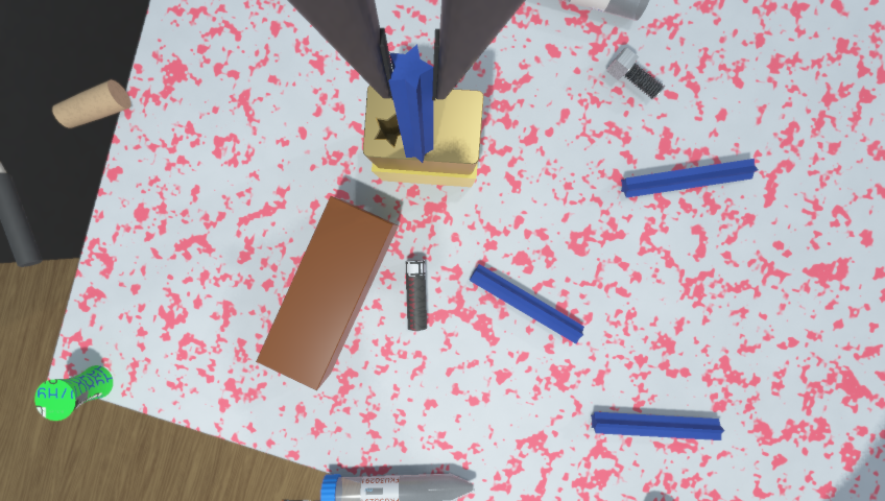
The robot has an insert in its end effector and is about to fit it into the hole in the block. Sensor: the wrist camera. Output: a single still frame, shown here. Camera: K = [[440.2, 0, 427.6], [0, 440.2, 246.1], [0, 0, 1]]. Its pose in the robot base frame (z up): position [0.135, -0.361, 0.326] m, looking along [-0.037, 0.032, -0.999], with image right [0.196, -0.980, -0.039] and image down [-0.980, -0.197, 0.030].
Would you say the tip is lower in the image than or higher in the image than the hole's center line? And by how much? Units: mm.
11.9 mm lower
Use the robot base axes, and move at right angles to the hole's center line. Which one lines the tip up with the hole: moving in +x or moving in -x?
+x
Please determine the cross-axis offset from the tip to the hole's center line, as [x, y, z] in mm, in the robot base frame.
[8.6, 17.5, 0.0]
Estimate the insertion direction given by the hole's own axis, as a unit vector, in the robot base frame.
[0.00, 0.00, -1.00]
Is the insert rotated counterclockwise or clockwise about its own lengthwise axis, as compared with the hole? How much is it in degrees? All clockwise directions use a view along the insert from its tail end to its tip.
4 degrees counterclockwise
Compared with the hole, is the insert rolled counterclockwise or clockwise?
counterclockwise
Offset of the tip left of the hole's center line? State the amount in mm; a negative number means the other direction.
-15.5
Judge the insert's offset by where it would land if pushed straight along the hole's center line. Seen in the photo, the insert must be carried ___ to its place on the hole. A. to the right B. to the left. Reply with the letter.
B
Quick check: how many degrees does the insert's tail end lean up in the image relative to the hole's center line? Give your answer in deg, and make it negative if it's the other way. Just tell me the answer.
+6
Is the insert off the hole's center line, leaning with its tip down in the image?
yes
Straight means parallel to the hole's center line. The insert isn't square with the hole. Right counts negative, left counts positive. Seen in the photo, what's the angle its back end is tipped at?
-2°
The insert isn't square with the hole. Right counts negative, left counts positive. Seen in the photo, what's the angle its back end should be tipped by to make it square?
2°
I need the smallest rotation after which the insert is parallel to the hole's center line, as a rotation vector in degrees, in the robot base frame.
[0, -6, 0]
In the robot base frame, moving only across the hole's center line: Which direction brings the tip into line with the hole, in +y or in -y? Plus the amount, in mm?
17.5 mm +y
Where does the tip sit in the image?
(418,149)
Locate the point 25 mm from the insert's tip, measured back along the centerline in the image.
(416,133)
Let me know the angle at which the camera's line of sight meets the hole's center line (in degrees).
15
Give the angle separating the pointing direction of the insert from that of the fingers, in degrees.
4
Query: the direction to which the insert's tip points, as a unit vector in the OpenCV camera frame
[0.01, 0.07, 1.00]
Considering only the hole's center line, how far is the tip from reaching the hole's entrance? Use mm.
Can't tell exactly from nearly end-on: about 0 to 12 mm. A side view would settle it.
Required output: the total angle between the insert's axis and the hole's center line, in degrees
6
